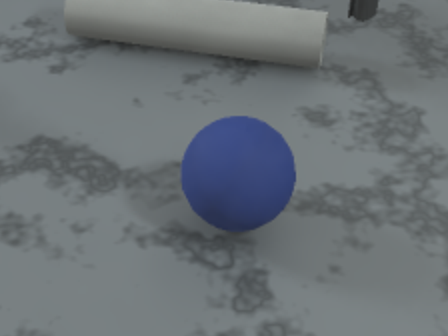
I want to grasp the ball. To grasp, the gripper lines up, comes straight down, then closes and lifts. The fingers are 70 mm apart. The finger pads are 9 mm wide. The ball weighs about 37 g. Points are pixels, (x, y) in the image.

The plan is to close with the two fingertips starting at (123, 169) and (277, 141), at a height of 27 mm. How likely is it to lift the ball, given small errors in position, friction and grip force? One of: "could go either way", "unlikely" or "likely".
could go either way
